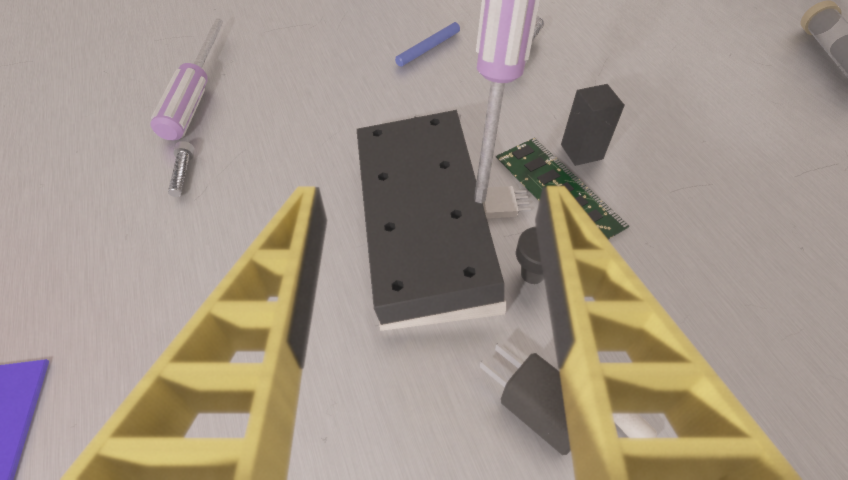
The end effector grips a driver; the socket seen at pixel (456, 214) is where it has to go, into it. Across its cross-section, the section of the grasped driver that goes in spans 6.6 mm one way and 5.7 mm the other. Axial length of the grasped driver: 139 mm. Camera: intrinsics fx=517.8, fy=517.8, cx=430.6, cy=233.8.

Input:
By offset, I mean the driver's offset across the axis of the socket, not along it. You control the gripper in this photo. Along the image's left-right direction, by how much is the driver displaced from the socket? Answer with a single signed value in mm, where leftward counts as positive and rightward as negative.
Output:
-13.8 mm
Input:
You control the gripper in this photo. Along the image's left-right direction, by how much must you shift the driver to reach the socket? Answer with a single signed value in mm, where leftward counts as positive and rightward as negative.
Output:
+13.8 mm
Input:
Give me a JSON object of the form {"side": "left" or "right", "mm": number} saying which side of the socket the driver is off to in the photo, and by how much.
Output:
{"side": "right", "mm": 13.8}
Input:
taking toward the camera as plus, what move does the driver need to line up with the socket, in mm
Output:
-1.5 mm
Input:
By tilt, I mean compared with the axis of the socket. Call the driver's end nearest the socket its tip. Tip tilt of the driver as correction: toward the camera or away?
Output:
As correction, the tip should be tilted 14° away from the camera.
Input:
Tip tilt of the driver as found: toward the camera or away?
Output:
As found, the tip is tilted 14° toward the camera.
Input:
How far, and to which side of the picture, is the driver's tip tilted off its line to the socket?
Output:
10° to the left
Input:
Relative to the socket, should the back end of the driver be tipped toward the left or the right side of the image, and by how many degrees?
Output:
Toward the left side, 10 degrees
